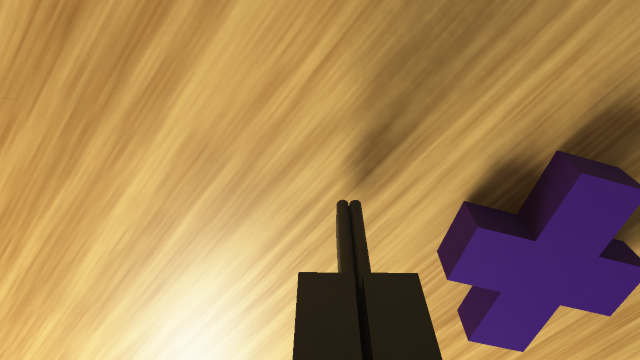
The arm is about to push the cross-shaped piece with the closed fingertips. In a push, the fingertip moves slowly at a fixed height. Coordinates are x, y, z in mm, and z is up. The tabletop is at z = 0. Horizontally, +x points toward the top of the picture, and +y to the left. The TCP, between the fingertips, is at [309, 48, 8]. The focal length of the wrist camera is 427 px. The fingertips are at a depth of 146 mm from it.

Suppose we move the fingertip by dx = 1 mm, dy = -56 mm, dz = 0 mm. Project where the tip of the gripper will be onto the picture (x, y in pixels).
[512, 215]

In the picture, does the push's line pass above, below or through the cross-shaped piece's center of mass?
Above it

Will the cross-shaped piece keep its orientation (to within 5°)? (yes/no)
no
